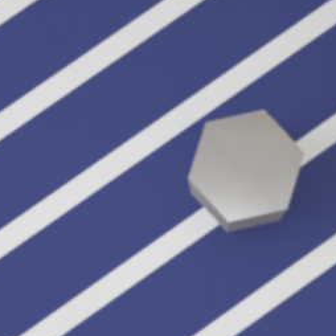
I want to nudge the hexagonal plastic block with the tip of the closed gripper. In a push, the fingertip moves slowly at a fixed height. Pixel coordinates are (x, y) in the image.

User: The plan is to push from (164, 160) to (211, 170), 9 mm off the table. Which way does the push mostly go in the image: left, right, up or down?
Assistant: right

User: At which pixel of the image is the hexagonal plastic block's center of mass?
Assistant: (244, 174)

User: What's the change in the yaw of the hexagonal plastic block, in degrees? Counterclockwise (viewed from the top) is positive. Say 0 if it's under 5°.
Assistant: 0
